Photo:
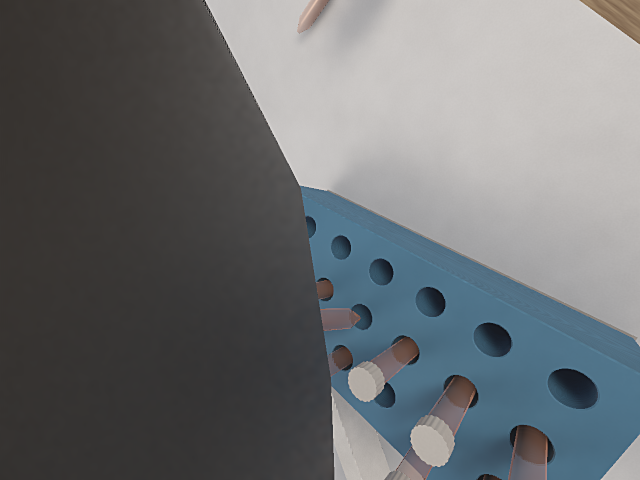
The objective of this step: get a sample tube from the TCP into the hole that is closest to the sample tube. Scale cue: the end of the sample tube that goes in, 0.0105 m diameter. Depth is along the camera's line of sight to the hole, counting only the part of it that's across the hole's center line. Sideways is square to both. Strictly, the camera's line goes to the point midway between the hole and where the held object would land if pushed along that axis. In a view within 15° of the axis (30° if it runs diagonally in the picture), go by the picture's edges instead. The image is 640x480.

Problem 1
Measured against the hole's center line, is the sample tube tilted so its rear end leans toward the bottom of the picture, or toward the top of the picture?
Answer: Up

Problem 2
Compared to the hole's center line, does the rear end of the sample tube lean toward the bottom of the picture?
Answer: No

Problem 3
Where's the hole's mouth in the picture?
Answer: (360,317)

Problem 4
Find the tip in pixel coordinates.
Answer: (358,317)

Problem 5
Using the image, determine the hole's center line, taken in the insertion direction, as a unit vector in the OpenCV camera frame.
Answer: [0.61, 0.00, 0.79]

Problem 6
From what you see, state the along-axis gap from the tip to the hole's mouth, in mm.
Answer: 2

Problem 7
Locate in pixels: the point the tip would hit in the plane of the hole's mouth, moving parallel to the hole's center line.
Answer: (360,317)

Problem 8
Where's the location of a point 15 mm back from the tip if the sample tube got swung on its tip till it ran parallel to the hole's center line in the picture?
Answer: (343,324)

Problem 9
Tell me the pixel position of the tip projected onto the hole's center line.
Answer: (358,317)
